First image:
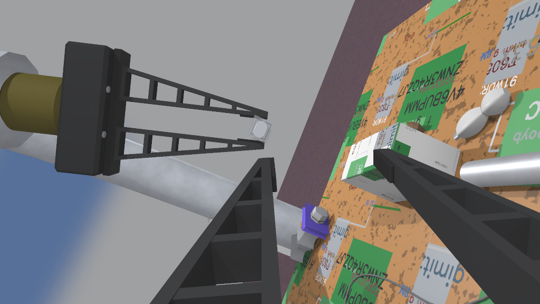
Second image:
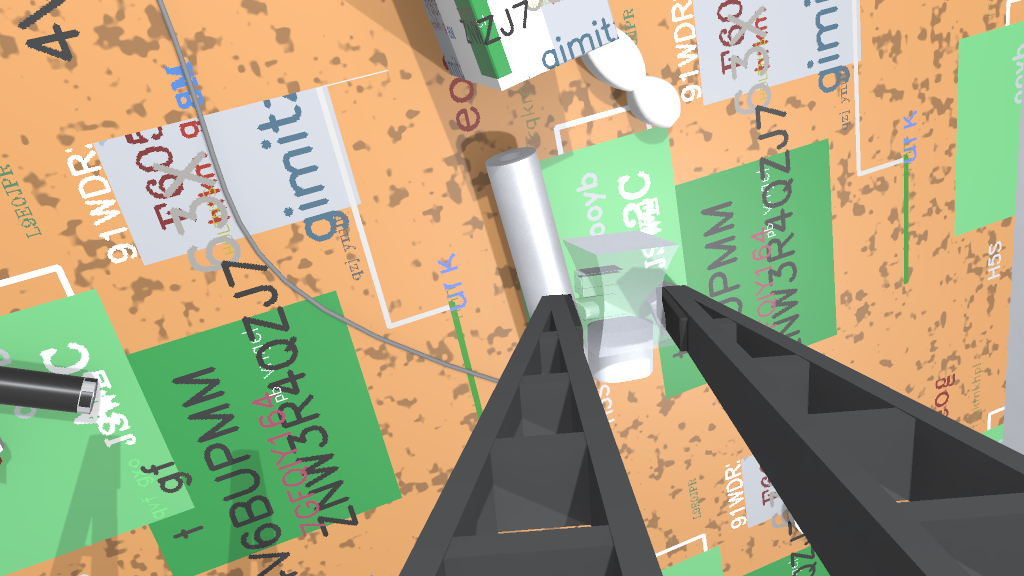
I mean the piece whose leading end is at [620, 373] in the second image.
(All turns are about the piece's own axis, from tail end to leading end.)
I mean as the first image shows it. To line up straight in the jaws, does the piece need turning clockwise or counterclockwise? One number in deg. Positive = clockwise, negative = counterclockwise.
-17
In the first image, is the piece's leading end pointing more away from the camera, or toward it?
toward
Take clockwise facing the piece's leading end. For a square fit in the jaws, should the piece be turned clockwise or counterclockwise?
counterclockwise
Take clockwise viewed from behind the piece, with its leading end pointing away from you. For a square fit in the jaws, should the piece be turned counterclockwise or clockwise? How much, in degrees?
clockwise, 17°
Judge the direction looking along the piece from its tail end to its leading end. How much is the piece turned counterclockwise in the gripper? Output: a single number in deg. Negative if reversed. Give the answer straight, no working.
17
